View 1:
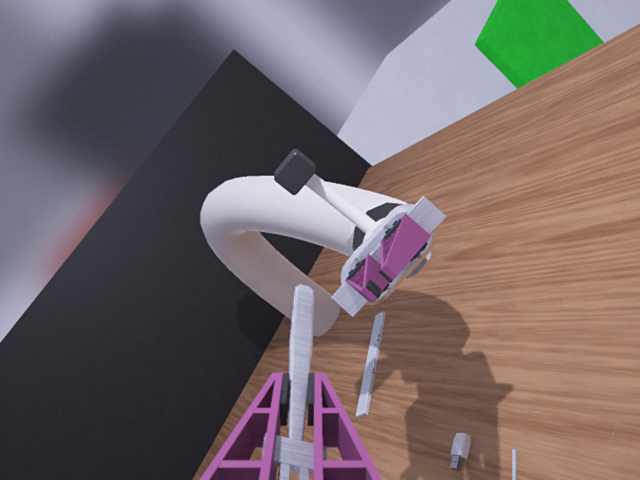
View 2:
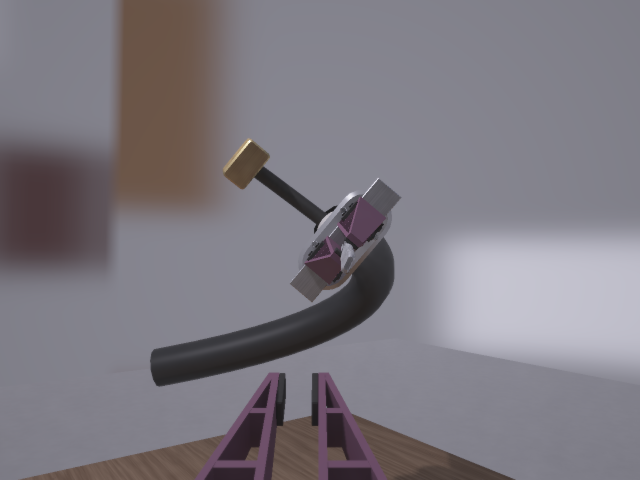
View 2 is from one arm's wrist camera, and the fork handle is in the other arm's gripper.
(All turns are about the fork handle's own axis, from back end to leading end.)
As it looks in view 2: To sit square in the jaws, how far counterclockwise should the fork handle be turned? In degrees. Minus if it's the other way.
-15.6
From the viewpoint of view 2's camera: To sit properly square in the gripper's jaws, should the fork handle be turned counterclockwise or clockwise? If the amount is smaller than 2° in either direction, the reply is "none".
Clockwise
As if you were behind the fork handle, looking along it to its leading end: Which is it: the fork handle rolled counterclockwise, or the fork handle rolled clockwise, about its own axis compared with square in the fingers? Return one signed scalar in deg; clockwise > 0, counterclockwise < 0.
15.6
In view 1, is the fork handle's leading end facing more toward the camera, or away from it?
Away
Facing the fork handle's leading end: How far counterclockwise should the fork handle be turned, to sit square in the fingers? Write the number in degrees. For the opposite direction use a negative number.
-15.6
